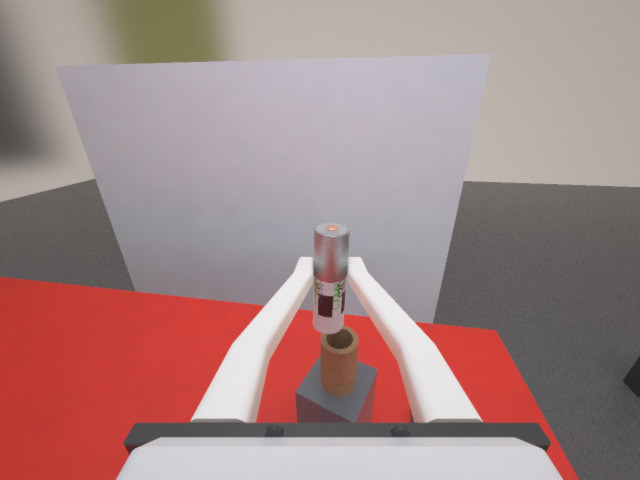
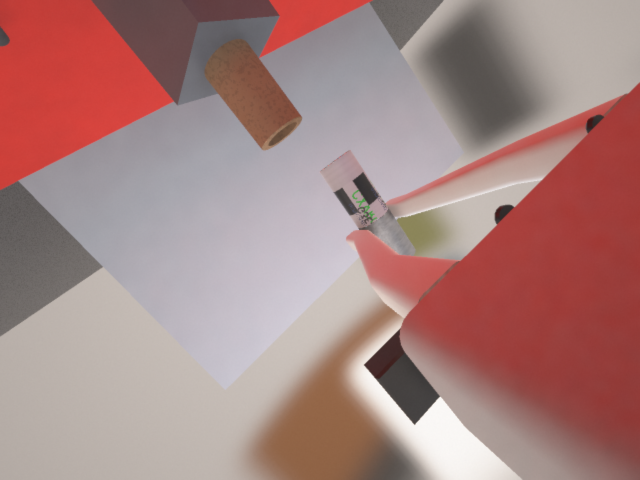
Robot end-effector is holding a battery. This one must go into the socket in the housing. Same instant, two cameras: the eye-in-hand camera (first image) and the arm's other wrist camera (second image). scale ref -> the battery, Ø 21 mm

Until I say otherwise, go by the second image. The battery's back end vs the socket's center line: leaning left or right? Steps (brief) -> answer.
Tip at [334, 160]
50 mm back along its center line: [382, 232]
If it were straight, that would be at [385, 230]
The difference has a component of 3.5 px left
At about 1.72 px/mm, that's 3.5 / 1.72 = 2.0 mm
Its back end leans asin(2.0 / 50) = 2° that way, so its tip points right
So: Left

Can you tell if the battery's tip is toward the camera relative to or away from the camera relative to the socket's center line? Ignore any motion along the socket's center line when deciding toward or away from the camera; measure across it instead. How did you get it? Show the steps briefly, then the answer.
The second image: tip at [334, 160], socket at [282, 134]
The first image: tip at [327, 323], socket at [339, 338]
Let g be the gap along the axis, d the offset away from the second image's camera, and s the offset to the right in the second image
s ≈ 14.7 mm
In the second image it looks 27.6 mm out along the axis: 0.98 g + 0.2 d - 0.01 s = 27.6
In the first image it looks 9.1 mm out along the axis: 0.7 g + 0.65 d - 0.29 s = 9.1
Solving: g = 30.9 mm, d = -12.7 mm
So: Toward
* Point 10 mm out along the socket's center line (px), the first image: [339, 328]
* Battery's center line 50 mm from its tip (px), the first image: [330, 259]
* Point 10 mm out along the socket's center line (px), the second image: [293, 148]
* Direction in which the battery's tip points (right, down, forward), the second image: [-0.58, -0.79, -0.20]
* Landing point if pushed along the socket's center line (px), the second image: [299, 113]
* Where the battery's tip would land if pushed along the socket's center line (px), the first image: [327, 355]

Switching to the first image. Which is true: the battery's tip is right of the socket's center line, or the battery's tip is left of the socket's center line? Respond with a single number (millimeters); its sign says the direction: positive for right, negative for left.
-8.6
